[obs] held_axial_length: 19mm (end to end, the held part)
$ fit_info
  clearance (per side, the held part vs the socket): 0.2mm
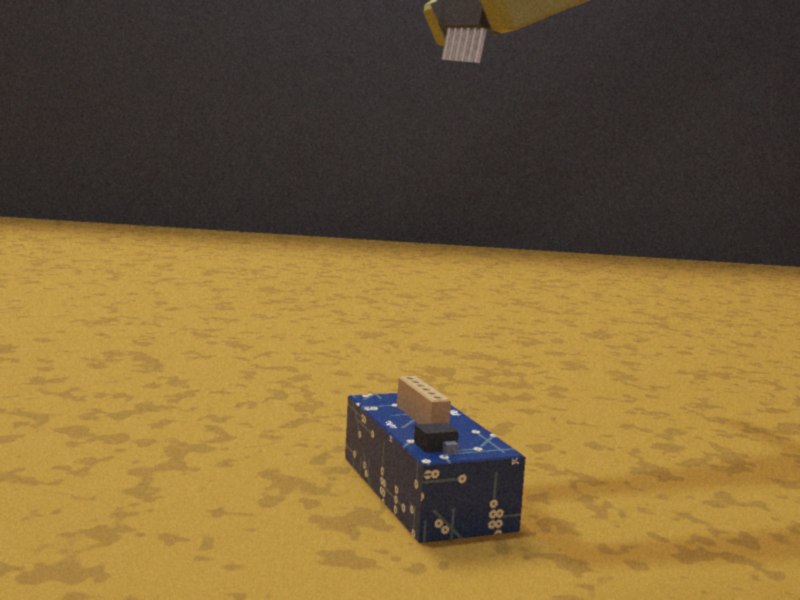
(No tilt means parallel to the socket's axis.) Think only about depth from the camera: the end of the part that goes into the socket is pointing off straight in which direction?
Away from the camera

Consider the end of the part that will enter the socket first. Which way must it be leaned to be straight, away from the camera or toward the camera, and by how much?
Toward the camera, 3.0°

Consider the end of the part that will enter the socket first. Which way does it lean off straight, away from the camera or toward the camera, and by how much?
Away from the camera, 3.0°

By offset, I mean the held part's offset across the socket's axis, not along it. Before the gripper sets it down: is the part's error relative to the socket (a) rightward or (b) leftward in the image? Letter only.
a

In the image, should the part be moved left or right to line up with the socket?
Left

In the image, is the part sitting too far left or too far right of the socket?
Right

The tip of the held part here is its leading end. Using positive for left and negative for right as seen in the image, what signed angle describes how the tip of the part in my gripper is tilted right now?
8.1°

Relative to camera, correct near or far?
Far

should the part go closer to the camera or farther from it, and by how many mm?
farther from the camera, 10 mm
